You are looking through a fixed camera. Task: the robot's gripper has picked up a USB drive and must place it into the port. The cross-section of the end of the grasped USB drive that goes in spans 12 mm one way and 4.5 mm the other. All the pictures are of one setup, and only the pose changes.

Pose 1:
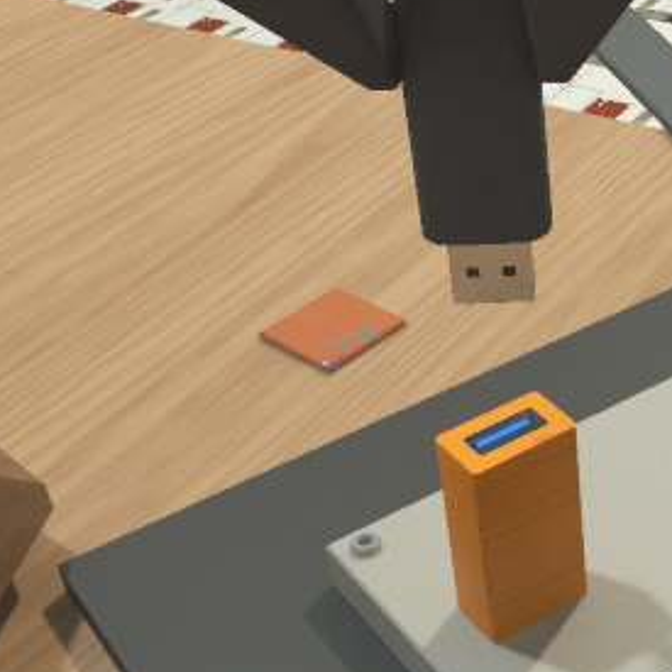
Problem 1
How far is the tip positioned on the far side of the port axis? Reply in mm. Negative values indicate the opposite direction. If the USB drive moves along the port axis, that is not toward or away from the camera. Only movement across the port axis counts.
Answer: 2
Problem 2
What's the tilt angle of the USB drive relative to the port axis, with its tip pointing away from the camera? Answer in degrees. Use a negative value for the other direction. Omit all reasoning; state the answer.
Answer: 2
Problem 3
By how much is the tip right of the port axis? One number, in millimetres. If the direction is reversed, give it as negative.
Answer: 0

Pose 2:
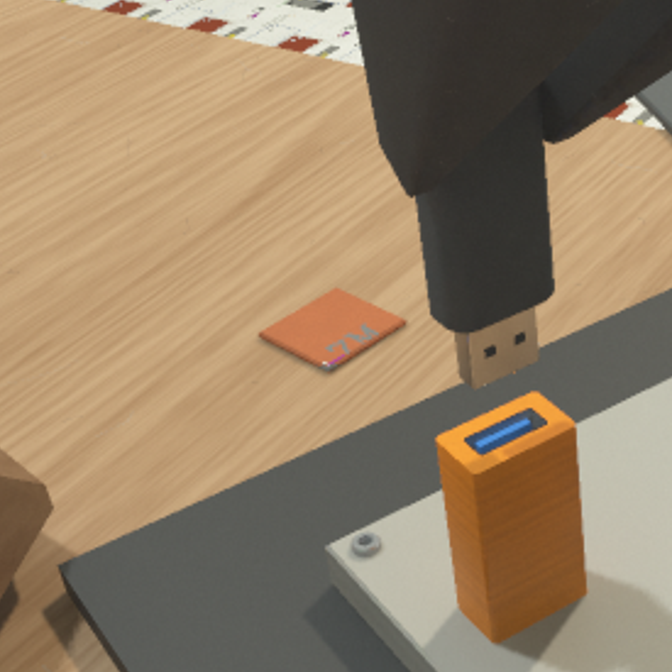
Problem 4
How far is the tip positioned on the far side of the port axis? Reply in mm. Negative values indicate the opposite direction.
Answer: 0
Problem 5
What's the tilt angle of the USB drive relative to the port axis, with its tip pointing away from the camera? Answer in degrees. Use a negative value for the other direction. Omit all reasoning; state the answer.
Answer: 0
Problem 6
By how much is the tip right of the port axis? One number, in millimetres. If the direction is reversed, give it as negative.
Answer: 0

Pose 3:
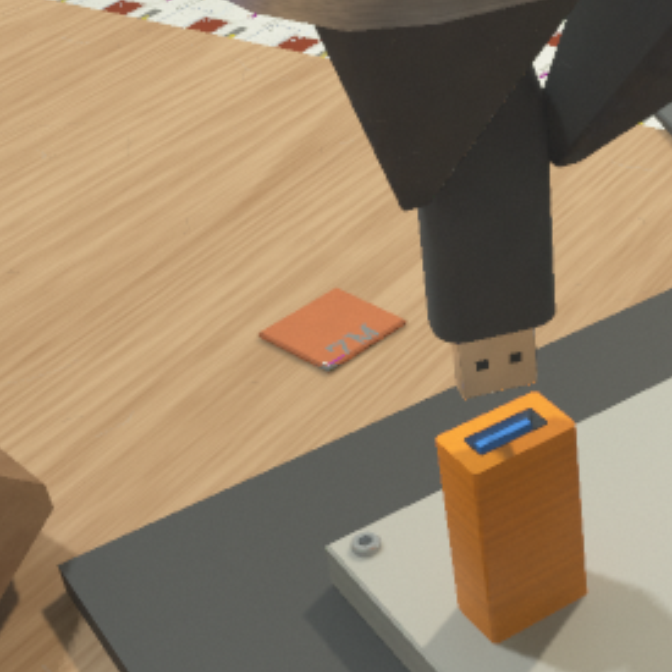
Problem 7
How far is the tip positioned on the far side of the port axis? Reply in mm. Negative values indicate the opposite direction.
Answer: 1
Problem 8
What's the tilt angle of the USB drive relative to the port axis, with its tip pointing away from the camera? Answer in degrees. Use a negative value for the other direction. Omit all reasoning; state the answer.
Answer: 0
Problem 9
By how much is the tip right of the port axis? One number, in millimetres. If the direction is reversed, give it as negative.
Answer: -1
